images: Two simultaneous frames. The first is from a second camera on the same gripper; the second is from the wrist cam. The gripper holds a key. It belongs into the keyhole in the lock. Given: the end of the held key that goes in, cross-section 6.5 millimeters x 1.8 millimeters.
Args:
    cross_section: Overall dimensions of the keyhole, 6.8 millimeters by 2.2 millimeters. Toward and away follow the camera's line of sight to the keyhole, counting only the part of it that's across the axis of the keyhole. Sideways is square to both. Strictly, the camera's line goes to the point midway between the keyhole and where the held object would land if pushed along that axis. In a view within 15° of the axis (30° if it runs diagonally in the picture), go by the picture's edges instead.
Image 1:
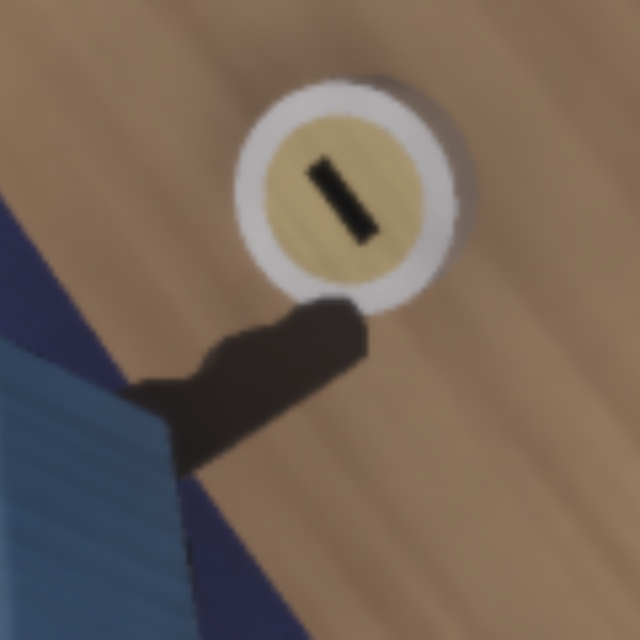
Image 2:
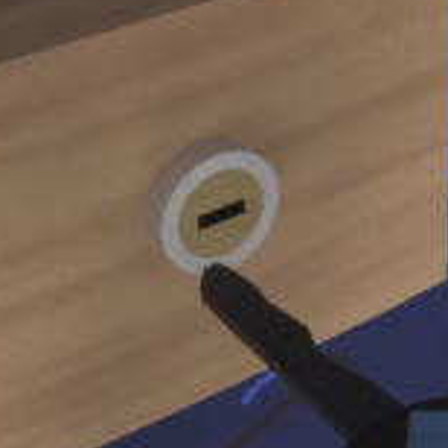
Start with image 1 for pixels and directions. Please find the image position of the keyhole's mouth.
[342, 200]
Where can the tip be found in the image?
[347, 313]
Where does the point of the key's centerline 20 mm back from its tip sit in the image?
[211, 396]
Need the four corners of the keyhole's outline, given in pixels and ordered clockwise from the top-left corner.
[304, 170], [325, 153], [381, 230], [360, 247]
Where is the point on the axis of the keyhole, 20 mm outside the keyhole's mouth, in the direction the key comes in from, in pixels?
[211, 259]
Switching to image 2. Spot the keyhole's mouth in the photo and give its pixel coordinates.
[221, 214]
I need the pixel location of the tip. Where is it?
[211, 271]
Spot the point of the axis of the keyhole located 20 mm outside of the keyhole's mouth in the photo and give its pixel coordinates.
[318, 295]
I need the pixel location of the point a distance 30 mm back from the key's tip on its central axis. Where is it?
[370, 418]
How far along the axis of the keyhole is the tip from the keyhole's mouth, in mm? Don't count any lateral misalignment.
9.2 mm
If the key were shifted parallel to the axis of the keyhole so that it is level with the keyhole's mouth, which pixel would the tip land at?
[170, 233]
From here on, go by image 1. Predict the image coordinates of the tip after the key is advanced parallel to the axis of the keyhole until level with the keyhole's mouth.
[401, 283]
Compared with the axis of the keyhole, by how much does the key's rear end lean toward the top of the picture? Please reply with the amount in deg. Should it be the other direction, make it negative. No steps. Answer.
-1.3
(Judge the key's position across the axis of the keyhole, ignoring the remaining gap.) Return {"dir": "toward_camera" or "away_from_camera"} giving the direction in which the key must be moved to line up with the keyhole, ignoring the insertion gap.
{"dir": "away_from_camera"}
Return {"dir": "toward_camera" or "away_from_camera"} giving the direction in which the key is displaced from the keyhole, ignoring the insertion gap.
{"dir": "toward_camera"}
